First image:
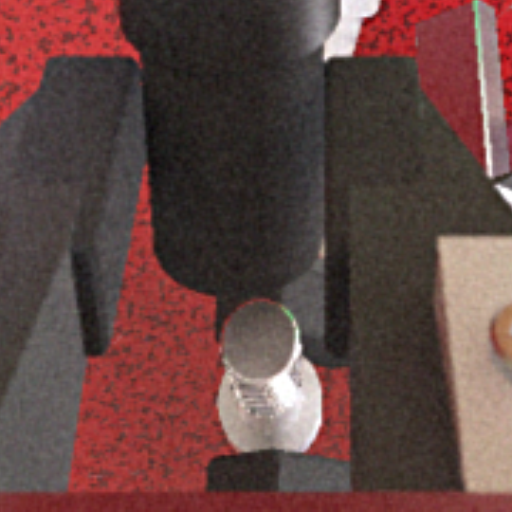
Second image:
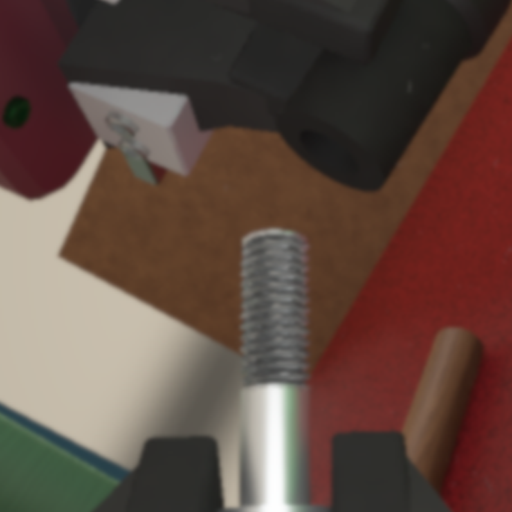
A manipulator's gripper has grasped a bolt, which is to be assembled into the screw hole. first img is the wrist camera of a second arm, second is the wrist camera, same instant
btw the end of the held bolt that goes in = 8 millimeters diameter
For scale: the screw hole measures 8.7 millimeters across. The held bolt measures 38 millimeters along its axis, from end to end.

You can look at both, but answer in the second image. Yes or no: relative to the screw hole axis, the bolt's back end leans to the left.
no
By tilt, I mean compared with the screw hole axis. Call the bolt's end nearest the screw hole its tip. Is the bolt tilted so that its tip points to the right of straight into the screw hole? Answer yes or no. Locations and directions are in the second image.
no
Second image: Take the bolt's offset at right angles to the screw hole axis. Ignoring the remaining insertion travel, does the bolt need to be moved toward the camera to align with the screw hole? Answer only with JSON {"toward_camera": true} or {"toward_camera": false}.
{"toward_camera": false}
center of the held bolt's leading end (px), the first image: [259, 340]
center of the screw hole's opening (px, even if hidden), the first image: [238, 234]
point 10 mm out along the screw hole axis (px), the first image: [241, 317]
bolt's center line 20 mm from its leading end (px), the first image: [266, 381]
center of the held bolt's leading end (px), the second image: [275, 240]
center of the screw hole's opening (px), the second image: [329, 152]
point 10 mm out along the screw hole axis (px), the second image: [286, 217]
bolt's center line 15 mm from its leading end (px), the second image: [275, 365]
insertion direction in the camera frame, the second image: [0.51, -0.81, 0.29]
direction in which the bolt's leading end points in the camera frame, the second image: [-0.03, -0.94, 0.33]
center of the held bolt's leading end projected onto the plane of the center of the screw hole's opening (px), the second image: [334, 150]
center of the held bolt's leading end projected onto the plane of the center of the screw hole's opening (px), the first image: [256, 228]
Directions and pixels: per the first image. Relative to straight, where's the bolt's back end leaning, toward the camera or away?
It's leaning away from the camera.
